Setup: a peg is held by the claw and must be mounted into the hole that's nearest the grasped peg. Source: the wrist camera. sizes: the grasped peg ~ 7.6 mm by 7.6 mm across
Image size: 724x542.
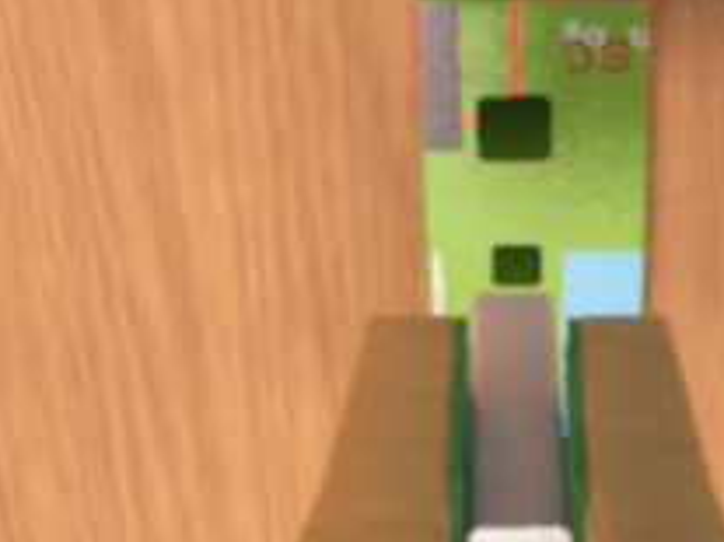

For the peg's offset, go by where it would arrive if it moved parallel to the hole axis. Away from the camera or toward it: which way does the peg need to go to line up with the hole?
away
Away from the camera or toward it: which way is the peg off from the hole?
toward
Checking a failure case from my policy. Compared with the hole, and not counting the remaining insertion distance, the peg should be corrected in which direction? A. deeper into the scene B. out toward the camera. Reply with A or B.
A
